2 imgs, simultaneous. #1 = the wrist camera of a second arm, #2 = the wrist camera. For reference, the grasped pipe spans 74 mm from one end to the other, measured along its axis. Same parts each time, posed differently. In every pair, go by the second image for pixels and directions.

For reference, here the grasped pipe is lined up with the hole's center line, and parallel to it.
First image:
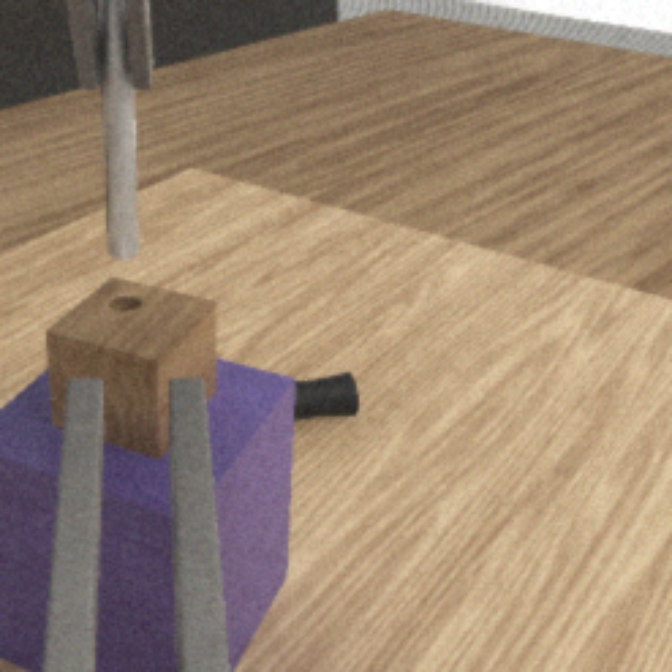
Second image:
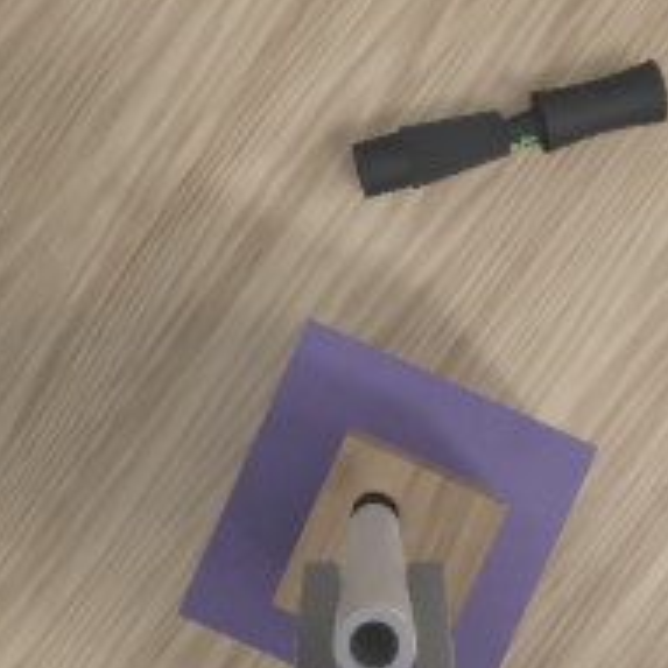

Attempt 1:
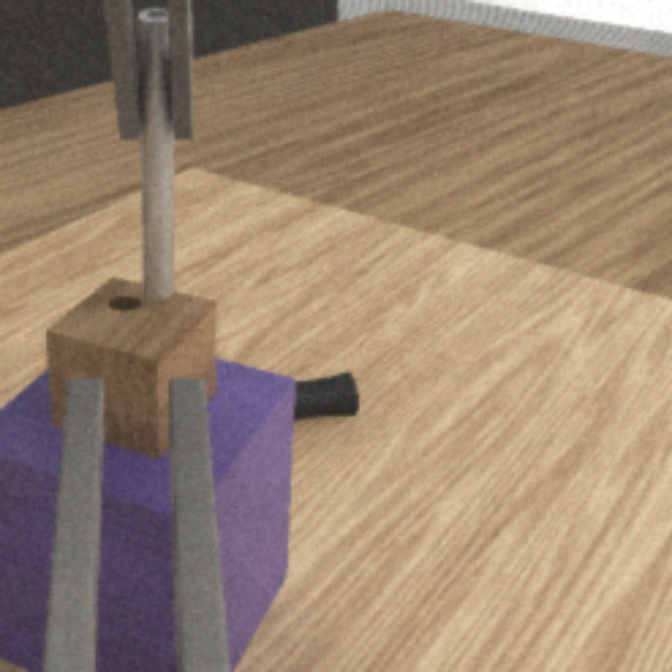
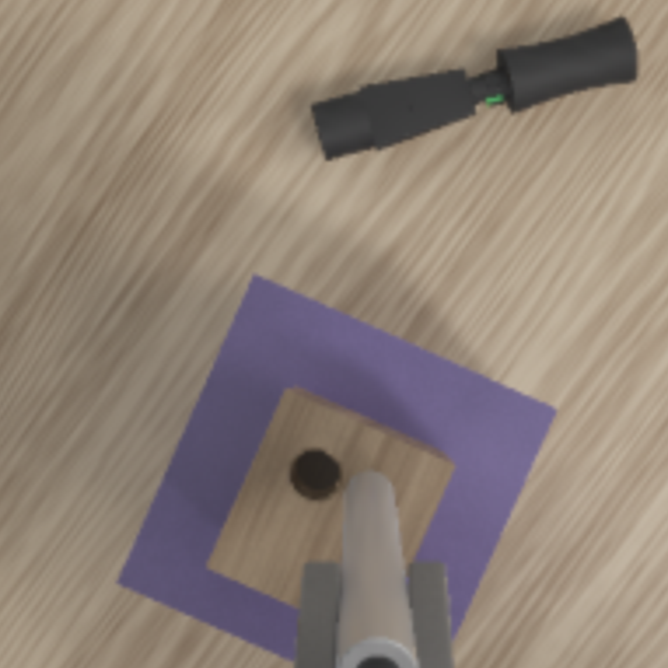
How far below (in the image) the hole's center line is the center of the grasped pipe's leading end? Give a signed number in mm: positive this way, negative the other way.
3
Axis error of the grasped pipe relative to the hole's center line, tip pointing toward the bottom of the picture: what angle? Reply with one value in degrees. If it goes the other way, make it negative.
-7
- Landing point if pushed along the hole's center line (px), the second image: (369, 491)
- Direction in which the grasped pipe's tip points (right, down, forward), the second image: [-0.01, -0.13, 0.99]

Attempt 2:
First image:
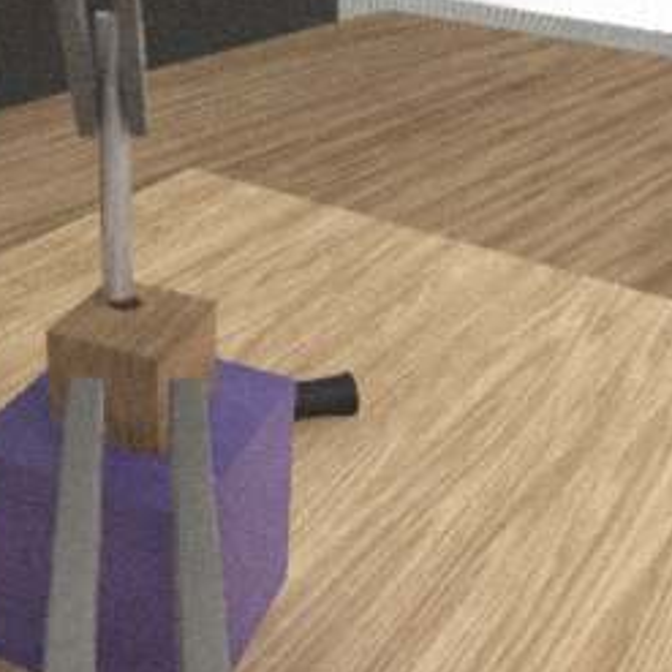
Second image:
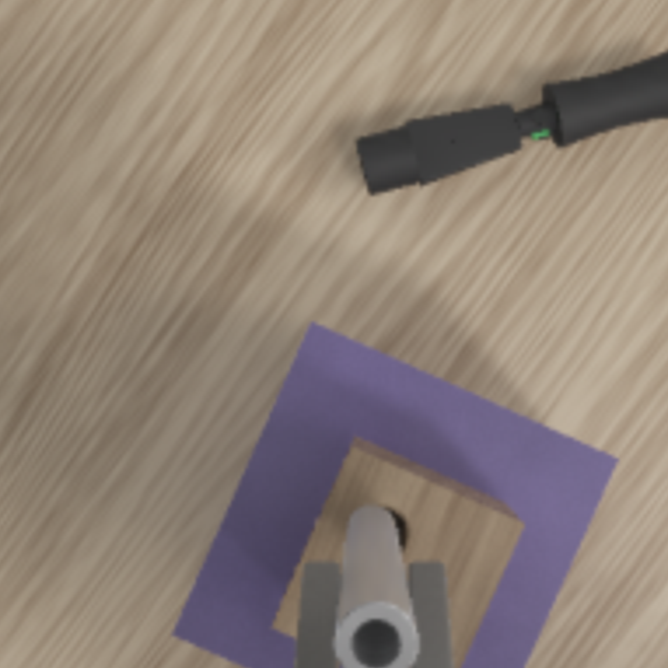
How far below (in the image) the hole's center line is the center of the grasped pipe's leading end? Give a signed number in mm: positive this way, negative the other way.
-1
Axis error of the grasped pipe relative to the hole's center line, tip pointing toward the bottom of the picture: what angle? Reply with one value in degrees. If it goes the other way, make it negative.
0
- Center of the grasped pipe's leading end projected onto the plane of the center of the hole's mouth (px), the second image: (371, 527)
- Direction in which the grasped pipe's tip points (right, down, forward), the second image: [-0.01, -0.01, 1.00]

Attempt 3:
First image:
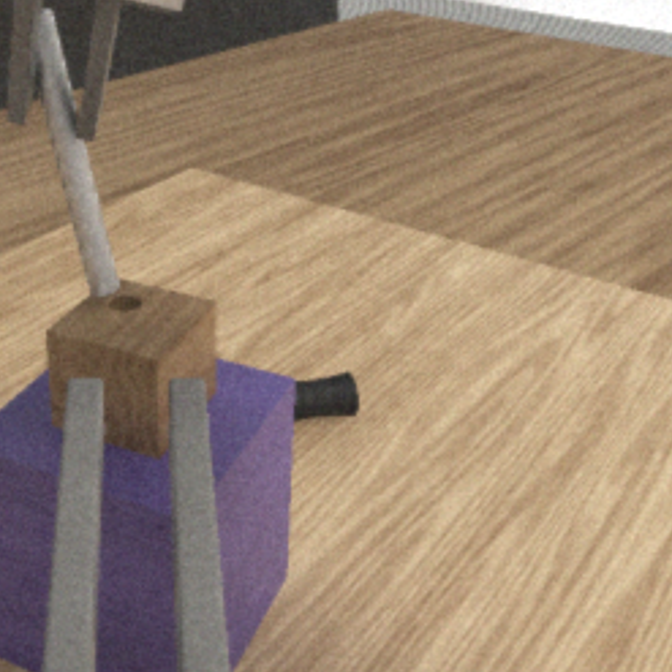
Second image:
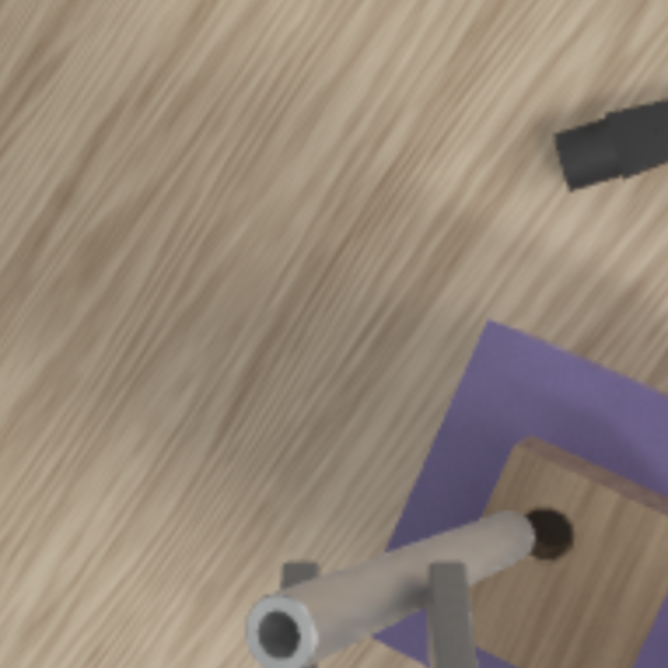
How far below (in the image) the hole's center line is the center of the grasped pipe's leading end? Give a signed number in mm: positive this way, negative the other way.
0
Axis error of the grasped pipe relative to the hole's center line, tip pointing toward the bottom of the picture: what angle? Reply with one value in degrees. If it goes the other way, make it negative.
0
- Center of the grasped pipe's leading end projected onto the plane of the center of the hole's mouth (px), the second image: (512, 532)
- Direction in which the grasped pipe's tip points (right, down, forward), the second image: [0.42, 0.00, 0.91]
